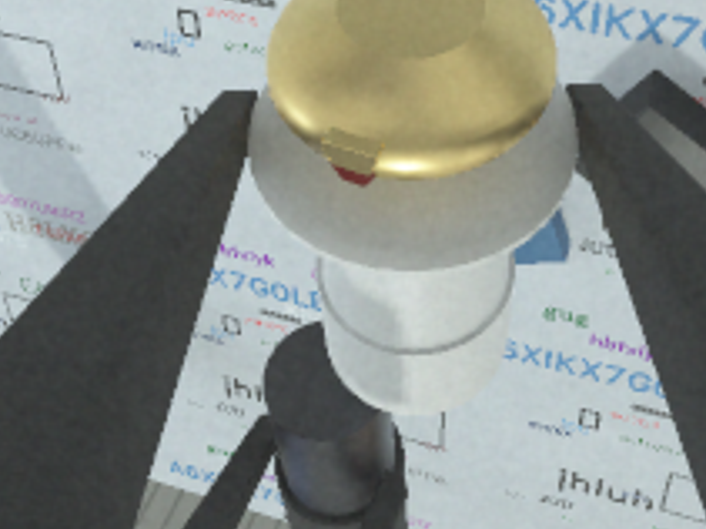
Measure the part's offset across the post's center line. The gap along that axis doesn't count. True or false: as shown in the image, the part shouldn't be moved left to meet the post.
False

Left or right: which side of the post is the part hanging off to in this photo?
right

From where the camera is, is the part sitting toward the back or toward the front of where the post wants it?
back

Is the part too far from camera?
Yes
